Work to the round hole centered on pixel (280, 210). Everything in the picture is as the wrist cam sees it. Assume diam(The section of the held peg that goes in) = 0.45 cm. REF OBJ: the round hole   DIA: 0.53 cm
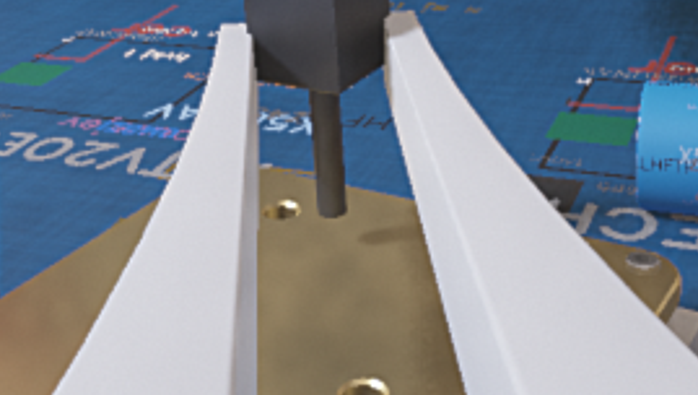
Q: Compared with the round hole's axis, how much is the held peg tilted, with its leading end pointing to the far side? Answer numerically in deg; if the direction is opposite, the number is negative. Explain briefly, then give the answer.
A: If it were straight, the held peg would be seen about 64° from end-on
It's seen about 63° from end-on
Its top leans 64 - 63 = 1° to the near side, so its leading end points to the far side
So: 1
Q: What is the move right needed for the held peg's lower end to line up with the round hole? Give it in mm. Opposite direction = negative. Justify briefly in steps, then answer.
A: Leading end at (332, 211), round hole at (280, 210)
Gap along the axis ≈ 5.6 mm
Pushed straight in, it lands at (334, 244)
Its miss has a component of 51.0 px right
Scale that way ≈ 6.38 px/mm
Offset = 51.0 / 6.38 = 8.0 mm
So: -8.0
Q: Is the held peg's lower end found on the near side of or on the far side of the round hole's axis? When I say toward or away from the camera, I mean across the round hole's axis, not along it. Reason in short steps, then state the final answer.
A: Leading end at (332, 211), round hole at (280, 210)
Gap along the axis ≈ 5.6 mm
Pushed straight in, it lands at (334, 244)
Its miss has a component of 38.3 px to the near side
Scale that way ≈ 2.96 px/mm
Offset = 38.3 / 2.96 = 12.9 mm
So: near side
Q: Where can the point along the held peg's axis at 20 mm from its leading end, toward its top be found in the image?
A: (323, 86)
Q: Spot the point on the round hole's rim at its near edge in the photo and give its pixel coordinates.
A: (281, 217)
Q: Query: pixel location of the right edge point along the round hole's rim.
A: (297, 209)
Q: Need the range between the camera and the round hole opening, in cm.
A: 19.6 cm
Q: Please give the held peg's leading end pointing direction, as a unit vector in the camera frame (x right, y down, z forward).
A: [0.08, 0.95, 0.29]
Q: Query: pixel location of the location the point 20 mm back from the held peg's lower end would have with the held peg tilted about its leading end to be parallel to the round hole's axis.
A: (323, 86)
